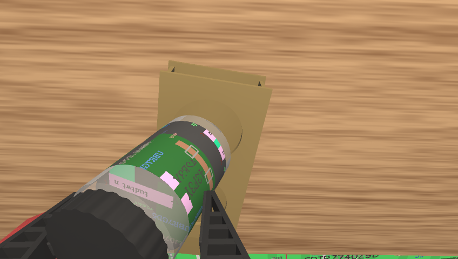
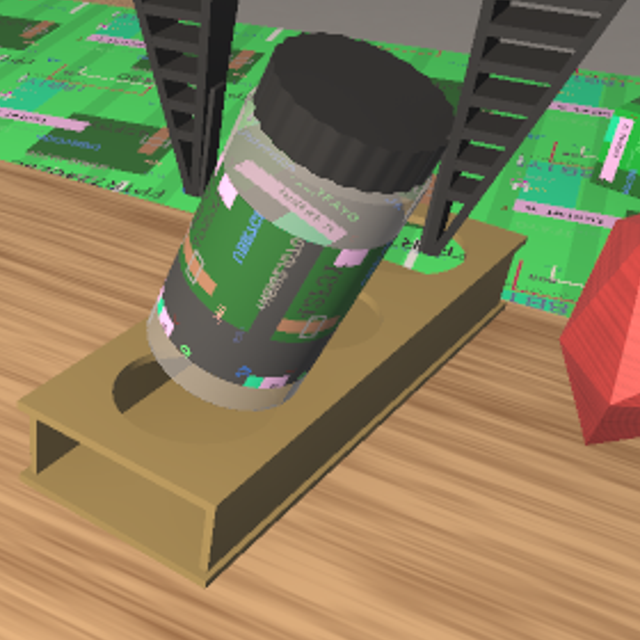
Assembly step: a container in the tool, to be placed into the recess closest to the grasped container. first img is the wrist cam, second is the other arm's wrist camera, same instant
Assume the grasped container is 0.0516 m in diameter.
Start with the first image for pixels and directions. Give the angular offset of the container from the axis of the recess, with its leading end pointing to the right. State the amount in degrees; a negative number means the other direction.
19

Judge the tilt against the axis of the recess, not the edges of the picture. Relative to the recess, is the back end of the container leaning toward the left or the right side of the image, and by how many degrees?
Toward the left side, 19 degrees

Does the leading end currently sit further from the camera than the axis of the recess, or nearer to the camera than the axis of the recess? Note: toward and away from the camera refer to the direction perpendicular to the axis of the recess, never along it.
further

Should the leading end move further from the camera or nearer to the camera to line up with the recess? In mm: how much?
nearer, 5 mm

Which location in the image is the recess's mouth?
(206, 132)

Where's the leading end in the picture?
(196, 148)

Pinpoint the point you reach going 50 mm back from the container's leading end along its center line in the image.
(157, 191)

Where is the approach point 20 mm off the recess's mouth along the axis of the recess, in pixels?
(205, 146)

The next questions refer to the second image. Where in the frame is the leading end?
(223, 351)

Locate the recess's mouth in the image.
(194, 393)

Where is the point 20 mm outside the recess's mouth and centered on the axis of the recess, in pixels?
(199, 341)

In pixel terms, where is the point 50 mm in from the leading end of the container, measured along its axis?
(289, 228)

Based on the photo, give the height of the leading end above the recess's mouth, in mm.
16 mm

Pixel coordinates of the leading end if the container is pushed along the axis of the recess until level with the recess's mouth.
(217, 393)

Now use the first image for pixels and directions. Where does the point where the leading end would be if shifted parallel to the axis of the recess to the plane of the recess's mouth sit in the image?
(198, 137)
